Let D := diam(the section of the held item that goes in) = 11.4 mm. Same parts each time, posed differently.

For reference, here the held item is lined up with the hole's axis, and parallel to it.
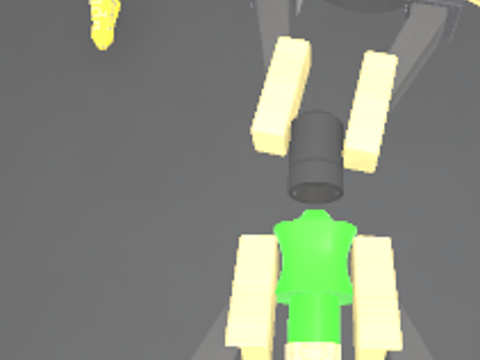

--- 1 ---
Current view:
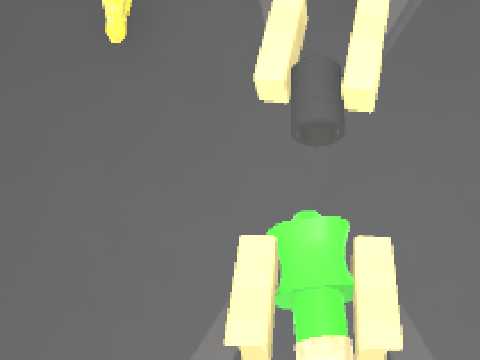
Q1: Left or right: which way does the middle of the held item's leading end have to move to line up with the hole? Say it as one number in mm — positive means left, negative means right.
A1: -4.1
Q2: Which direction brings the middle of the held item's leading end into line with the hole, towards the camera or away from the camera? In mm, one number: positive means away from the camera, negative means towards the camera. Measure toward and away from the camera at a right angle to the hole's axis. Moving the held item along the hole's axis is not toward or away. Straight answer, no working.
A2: -0.9
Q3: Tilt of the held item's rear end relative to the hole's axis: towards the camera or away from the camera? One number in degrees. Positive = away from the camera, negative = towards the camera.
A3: -5
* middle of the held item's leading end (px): [306, 215]
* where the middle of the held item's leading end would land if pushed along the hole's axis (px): [304, 135]
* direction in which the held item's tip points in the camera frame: [-0.10, -0.89, 0.44]

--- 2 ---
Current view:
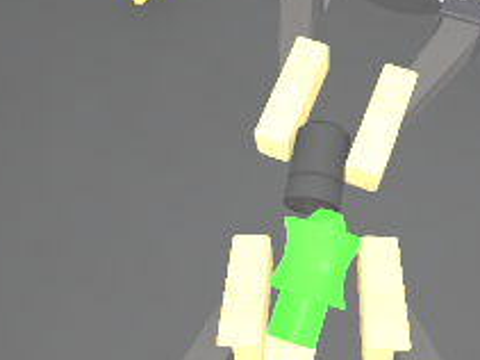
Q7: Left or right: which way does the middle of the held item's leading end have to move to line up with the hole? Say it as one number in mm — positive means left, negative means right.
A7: 5.7
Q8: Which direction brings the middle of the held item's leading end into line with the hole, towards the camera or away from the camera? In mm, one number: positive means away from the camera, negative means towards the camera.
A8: 0.2
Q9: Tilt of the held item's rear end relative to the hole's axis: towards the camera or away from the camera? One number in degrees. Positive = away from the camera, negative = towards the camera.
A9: 8
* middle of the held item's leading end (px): [330, 212]
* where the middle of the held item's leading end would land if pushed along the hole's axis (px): [331, 210]
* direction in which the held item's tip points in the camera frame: [0.30, -0.94, 0.14]

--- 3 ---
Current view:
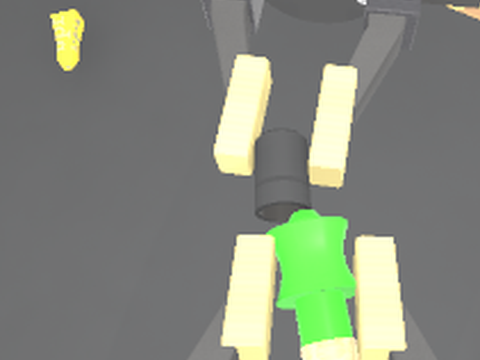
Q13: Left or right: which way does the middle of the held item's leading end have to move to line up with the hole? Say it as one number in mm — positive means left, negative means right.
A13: 5.8
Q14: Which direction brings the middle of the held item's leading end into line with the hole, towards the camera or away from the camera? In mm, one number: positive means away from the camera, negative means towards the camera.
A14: -0.5
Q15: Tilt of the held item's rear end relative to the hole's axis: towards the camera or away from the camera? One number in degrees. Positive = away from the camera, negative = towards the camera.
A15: 0
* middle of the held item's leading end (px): [303, 214]
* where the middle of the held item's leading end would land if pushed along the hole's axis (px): [303, 212]
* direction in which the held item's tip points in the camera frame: [-0.17, -0.92, 0.35]
